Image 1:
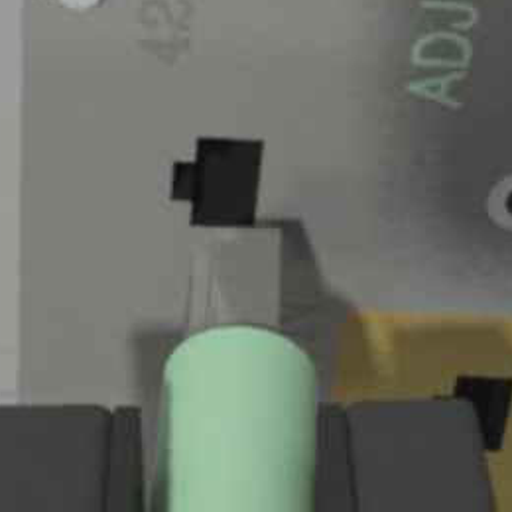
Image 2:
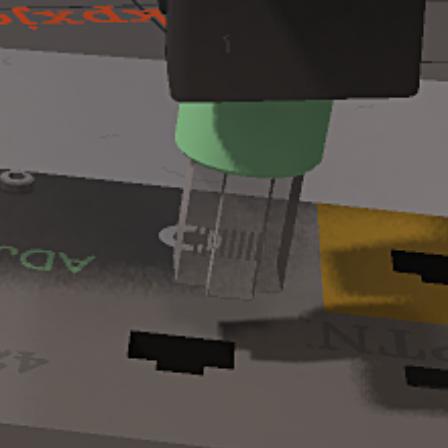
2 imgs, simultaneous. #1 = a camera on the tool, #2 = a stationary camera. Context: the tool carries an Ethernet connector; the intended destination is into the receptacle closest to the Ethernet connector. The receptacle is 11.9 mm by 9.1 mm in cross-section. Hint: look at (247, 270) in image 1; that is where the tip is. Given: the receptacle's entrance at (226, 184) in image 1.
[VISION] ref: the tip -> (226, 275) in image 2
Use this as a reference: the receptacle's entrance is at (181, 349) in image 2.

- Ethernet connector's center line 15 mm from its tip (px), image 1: (241, 383)
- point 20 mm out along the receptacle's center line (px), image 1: (226, 322)
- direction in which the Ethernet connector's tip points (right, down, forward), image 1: [0.06, -0.53, 0.85]
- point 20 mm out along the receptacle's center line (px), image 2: (203, 182)
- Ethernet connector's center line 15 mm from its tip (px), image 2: (247, 150)
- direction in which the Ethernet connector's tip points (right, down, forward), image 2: [-0.08, 0.82, 0.56]
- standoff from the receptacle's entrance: 0.85 cm
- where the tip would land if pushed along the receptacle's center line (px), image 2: (216, 344)
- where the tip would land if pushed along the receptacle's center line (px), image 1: (246, 214)

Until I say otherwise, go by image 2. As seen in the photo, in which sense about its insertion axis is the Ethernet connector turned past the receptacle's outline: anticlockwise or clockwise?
anticlockwise

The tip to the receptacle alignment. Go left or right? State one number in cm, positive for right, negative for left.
-0.38

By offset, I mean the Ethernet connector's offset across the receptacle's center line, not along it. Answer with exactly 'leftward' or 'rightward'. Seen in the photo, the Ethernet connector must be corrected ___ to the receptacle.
leftward

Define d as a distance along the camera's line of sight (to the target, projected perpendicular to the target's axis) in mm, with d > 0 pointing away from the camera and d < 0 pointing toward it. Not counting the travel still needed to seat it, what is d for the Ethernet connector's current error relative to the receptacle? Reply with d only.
2.5

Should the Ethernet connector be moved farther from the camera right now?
No

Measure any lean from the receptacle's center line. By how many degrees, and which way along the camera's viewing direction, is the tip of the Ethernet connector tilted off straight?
2.8° away from the camera

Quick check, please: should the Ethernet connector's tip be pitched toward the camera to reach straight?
Yes

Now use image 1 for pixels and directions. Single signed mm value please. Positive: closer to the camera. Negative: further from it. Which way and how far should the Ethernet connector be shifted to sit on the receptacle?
4.1

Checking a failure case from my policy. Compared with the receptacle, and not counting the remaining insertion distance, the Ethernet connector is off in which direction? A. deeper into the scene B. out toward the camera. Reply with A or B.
A
